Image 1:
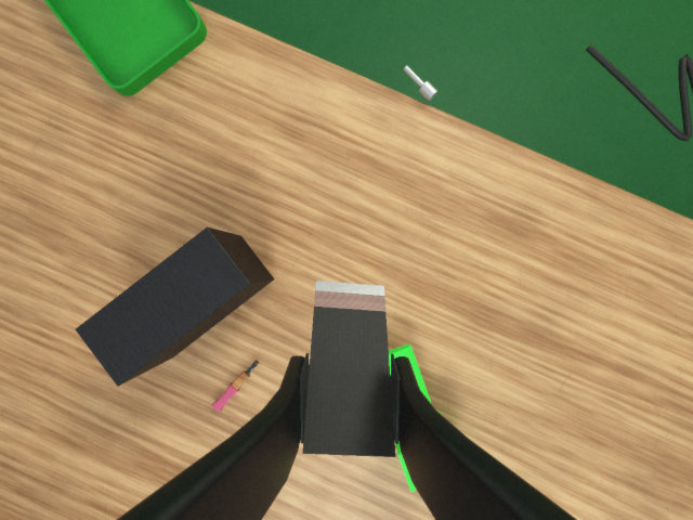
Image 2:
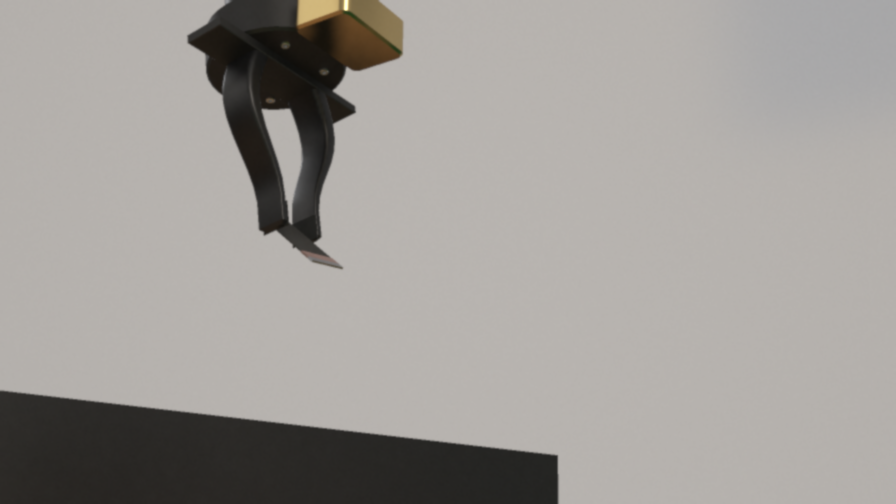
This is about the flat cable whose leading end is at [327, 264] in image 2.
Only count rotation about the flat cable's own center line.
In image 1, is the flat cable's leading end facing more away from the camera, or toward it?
away

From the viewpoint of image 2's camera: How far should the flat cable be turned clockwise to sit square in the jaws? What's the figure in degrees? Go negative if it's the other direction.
7

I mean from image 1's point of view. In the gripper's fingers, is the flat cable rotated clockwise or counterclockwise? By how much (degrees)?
clockwise, 7 degrees
